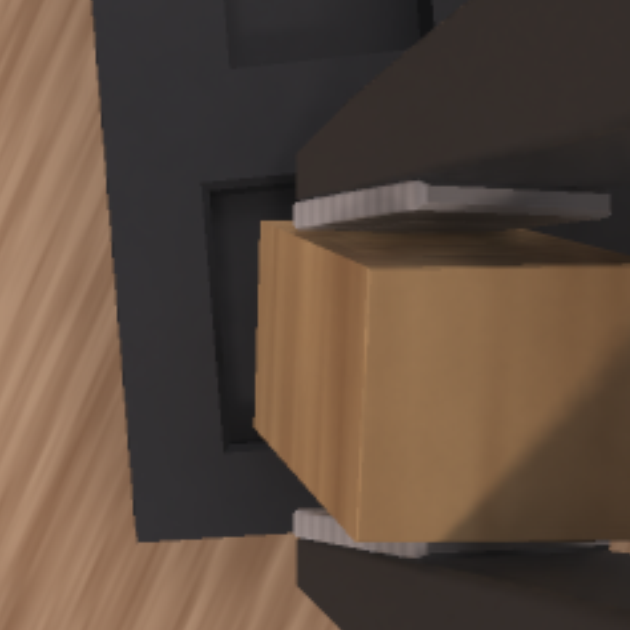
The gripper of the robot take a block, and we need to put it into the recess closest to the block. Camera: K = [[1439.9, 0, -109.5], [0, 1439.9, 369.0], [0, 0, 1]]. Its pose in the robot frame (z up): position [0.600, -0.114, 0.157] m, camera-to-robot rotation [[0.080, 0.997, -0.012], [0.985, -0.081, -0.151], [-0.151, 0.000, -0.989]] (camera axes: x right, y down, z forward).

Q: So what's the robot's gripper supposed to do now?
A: Swing the block's rear end 6° left and 11° up in the image, pivoting on its leading end. Twist it 5° counterclockwise, as seen from its rear end. Move the block 1.8 mm up in the image. Then slide it straight in.
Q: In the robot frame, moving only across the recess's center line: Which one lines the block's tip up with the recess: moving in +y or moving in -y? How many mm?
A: -y, 0.1 mm
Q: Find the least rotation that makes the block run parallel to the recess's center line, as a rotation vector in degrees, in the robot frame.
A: [5, -11, 0]
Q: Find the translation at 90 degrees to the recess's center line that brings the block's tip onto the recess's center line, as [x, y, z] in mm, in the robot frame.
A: [-1.9, -0.1, 0.0]
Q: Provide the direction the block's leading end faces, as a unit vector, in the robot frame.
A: [-0.20, -0.09, -0.98]
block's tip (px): (363, 324)
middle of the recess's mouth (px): (352, 305)
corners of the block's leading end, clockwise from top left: (260, 220), (476, 217), (464, 425), (253, 427)
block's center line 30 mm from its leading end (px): (481, 392)
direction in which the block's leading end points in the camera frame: [0.04, -0.19, 0.98]
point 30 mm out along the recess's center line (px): (420, 288)
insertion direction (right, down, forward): [0.15, 0.00, 0.99]
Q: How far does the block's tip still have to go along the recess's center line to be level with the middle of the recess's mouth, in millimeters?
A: Hard to tell when looking along the axis: probably 0 to 15 mm. A look from the side would settle it.
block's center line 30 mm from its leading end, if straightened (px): (436, 311)
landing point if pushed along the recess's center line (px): (355, 325)
